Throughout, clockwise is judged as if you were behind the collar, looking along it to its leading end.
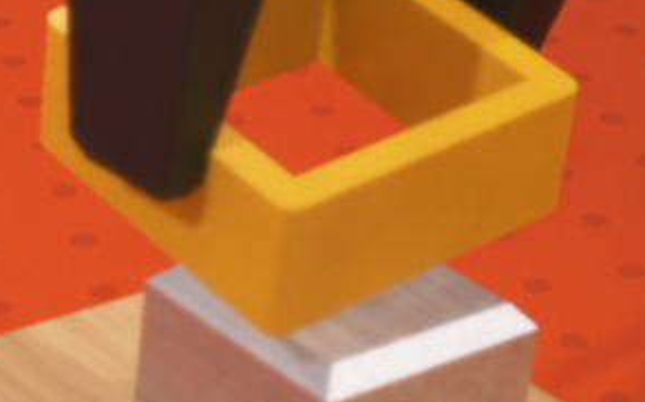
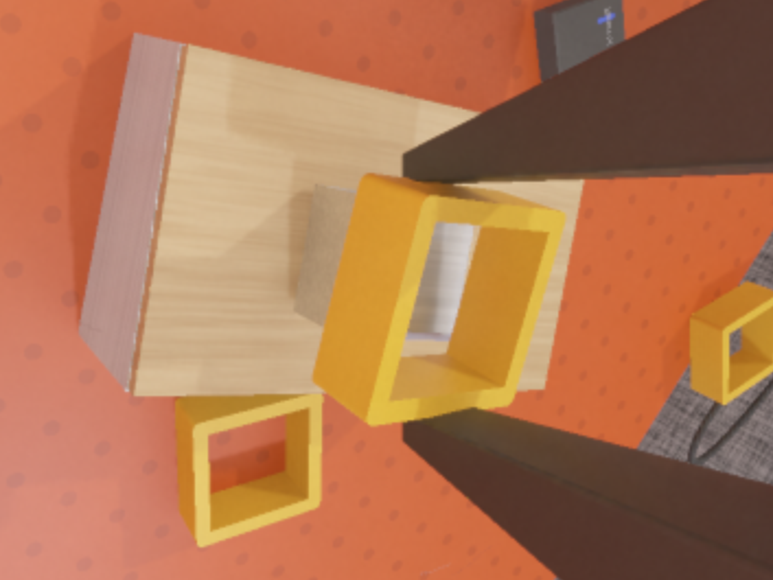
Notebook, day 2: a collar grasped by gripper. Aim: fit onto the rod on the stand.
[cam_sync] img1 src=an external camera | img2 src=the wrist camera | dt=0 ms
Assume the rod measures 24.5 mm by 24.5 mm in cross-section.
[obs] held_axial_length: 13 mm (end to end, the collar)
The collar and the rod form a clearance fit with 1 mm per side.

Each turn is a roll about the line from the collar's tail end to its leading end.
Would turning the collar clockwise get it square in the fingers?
no
